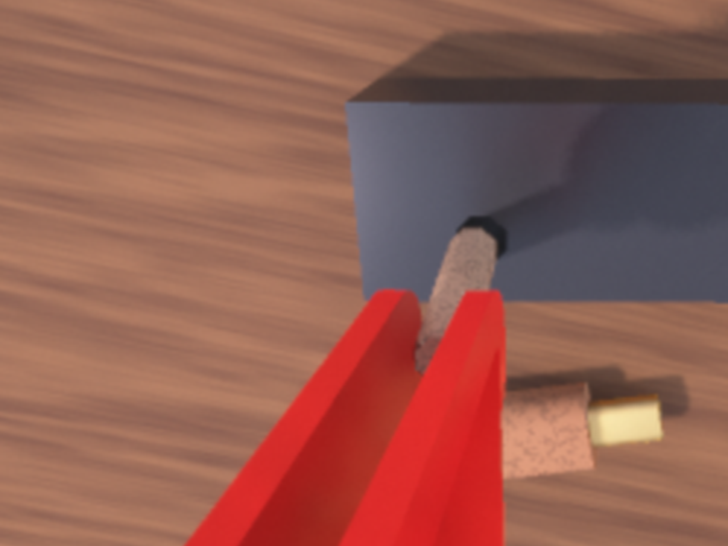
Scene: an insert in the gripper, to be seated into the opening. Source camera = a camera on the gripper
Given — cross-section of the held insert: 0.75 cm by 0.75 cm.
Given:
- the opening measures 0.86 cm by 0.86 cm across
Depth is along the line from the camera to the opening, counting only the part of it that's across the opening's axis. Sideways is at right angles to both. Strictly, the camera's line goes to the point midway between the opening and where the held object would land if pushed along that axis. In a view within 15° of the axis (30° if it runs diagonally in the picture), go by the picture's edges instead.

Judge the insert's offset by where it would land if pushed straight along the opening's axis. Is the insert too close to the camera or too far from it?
Too far
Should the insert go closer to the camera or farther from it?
Closer
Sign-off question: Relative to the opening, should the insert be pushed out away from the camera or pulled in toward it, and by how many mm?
In toward the camera, 1.1 mm
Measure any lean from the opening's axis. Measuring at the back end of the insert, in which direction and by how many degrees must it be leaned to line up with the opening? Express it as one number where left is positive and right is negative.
+4°
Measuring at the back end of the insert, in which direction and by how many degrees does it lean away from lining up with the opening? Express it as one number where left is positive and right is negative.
-4°
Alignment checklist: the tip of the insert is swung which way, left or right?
left
